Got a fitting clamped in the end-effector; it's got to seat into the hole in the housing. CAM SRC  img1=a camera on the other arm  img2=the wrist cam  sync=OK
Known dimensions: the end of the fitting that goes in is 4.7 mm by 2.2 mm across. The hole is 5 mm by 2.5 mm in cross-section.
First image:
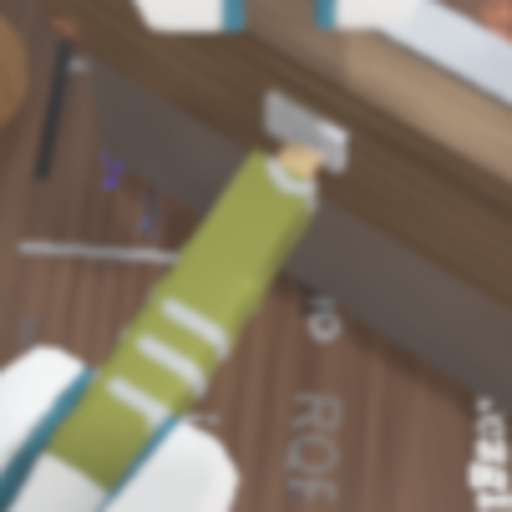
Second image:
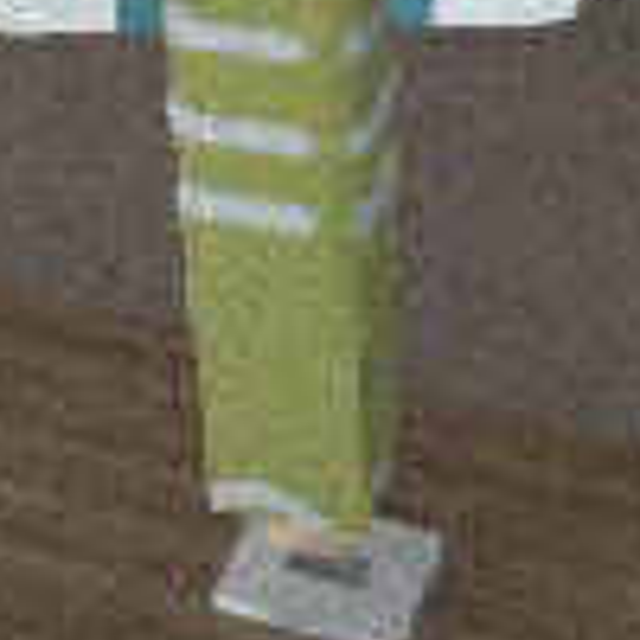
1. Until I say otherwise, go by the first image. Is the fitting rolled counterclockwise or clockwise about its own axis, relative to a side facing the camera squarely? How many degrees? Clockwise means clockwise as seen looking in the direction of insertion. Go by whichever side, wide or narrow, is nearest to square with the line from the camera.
Unclear from this view: probably between 4° clockwise and 61° counterclockwise. A closer look or another angle would help.
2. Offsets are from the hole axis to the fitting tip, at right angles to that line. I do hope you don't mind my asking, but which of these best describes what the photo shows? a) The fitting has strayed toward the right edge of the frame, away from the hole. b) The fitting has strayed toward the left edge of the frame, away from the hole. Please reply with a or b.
a
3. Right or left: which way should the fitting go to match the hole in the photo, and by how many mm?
Left, 1.4 mm
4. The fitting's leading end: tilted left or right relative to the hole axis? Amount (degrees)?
3° left
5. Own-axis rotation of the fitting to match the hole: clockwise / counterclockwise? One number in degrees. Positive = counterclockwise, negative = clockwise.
-2
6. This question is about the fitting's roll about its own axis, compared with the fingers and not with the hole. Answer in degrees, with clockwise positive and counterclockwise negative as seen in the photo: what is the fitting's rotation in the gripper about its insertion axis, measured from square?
+18°
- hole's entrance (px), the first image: (303, 135)
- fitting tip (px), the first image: (306, 150)
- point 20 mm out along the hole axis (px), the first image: (214, 252)
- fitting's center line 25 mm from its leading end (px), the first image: (201, 305)
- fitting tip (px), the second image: (308, 539)
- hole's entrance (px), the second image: (329, 564)
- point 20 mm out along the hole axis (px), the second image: (333, 318)
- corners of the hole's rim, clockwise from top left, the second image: (296, 538), (376, 560), (363, 591), (282, 569)
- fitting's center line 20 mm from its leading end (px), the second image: (294, 286)
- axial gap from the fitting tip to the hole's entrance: 1.4 mm
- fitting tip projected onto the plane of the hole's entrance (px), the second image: (308, 555)
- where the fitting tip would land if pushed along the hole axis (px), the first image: (312, 142)
